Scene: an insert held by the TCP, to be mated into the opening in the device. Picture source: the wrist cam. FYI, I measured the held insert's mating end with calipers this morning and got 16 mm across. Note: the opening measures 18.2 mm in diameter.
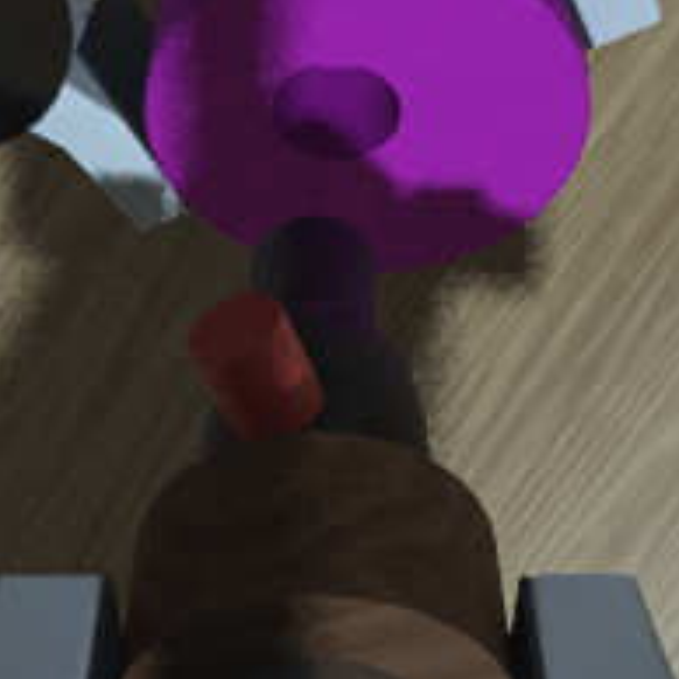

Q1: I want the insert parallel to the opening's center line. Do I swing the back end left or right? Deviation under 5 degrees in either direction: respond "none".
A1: none
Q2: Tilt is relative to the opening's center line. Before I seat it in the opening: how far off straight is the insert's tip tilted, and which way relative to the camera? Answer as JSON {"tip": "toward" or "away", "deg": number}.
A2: {"tip": "away", "deg": 14.5}
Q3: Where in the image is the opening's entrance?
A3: (335, 112)
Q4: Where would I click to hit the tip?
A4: (314, 265)
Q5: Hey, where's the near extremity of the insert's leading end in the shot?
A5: (316, 215)
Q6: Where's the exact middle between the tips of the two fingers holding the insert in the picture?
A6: (315, 659)
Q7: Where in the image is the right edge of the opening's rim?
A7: (400, 115)
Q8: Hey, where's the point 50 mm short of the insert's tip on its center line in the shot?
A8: (315, 558)
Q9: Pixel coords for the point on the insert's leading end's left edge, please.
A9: (255, 264)
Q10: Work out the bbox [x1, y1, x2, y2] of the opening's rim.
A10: [270, 62, 400, 159]
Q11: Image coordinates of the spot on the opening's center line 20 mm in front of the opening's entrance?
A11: (331, 220)
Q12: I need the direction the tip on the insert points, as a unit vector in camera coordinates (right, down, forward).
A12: [0.01, -0.68, 0.73]
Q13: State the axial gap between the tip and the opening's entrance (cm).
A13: 2.81 cm
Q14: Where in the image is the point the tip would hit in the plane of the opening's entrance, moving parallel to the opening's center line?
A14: (322, 109)
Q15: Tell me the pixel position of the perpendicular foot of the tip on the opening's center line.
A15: (329, 268)
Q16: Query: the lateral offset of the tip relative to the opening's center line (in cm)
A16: 0.20 cm
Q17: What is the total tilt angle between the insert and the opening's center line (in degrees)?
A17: 14.6 degrees
